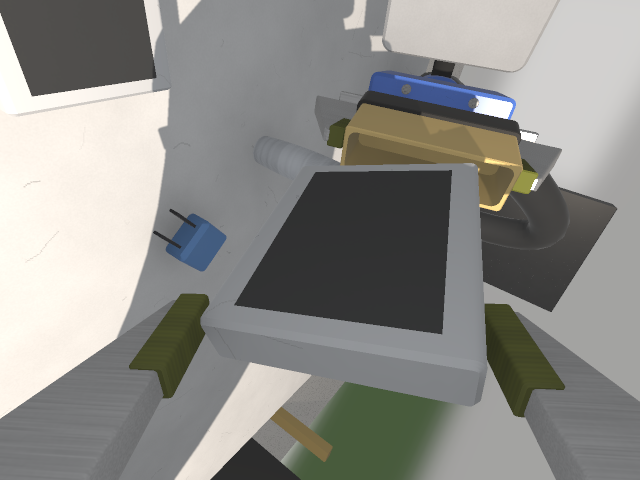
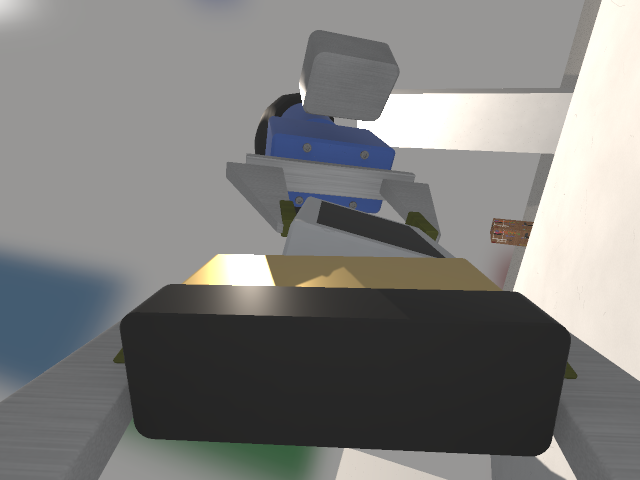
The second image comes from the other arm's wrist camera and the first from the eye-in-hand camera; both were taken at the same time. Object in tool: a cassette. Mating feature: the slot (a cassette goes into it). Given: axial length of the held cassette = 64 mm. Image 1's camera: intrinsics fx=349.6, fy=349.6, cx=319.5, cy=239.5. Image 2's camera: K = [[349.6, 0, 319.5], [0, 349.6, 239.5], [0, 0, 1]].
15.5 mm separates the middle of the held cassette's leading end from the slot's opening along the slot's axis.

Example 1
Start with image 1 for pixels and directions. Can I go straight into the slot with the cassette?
Not yet. Roll the cassette 16° clockwise, as seen from its tail end. Move the cassette 11 mm to the right and 1 mm away from the viewer. Then push it straight in.
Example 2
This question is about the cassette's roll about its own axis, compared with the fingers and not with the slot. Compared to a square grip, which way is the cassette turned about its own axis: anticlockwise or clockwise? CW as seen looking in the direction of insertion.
Anticlockwise
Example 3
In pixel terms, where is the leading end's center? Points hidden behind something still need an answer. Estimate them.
(383, 182)
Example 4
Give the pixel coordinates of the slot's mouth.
(423, 169)
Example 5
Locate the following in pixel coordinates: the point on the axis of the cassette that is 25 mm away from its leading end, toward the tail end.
(367, 231)
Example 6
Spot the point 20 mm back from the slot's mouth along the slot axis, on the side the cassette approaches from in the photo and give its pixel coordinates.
(416, 200)
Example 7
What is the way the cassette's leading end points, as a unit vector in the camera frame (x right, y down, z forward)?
[0.30, -0.64, 0.71]
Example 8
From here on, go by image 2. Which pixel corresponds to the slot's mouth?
(338, 292)
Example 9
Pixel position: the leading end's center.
(378, 269)
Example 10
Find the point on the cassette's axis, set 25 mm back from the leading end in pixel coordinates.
(369, 247)
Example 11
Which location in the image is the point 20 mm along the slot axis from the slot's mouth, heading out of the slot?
(338, 265)
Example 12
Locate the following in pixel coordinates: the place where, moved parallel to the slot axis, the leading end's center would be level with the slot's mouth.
(385, 290)
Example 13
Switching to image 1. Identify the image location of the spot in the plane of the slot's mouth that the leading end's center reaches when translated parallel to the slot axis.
(391, 160)
